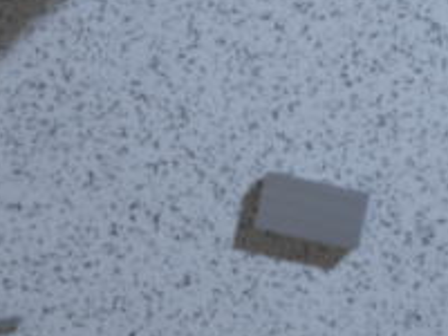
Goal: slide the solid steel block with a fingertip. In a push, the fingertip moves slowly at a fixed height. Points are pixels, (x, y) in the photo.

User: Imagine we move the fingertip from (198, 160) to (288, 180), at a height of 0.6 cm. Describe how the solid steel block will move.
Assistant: It slides, and turns clockwise by about 5° (seen from above).
